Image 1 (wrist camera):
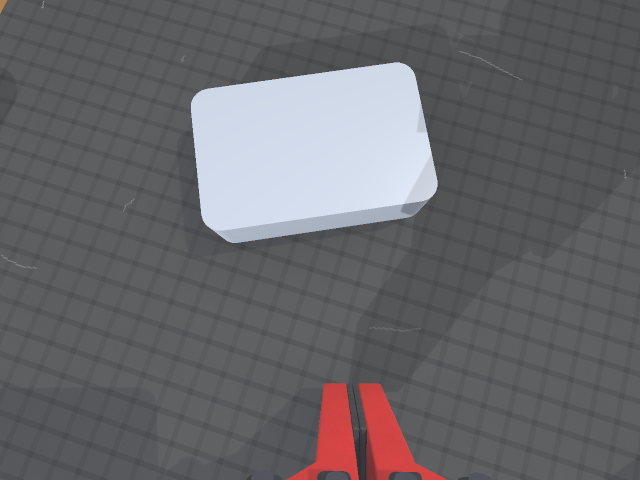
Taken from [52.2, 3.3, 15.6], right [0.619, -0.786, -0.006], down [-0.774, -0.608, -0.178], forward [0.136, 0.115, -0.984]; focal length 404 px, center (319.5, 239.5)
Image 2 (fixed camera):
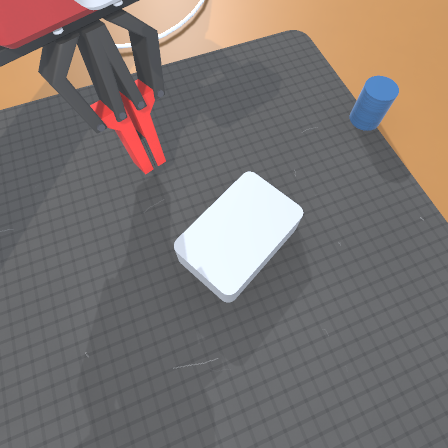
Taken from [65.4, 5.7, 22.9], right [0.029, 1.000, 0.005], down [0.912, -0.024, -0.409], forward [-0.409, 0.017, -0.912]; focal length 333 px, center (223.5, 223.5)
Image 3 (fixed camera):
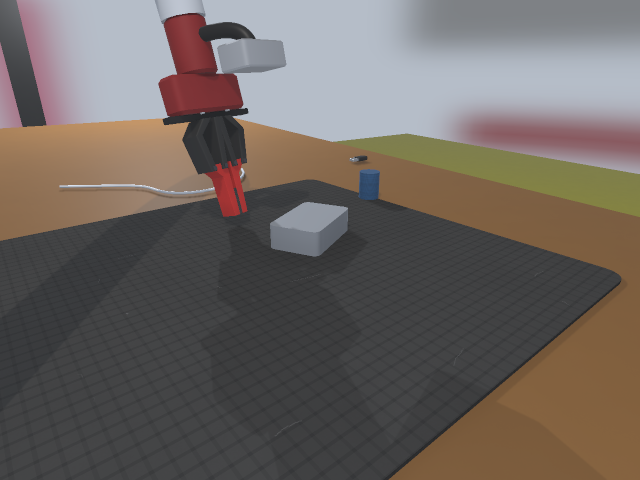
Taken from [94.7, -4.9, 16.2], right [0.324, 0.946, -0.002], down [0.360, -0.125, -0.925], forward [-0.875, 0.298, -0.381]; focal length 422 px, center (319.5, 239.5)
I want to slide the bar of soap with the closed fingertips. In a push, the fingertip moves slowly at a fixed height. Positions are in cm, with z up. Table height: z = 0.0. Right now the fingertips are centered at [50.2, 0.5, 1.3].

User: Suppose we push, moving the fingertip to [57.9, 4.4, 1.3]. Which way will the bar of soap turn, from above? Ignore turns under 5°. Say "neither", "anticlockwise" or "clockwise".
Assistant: anticlockwise

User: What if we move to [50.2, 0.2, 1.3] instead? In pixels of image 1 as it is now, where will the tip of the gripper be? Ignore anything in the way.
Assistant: [358, 417]

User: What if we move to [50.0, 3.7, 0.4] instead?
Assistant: [277, 354]
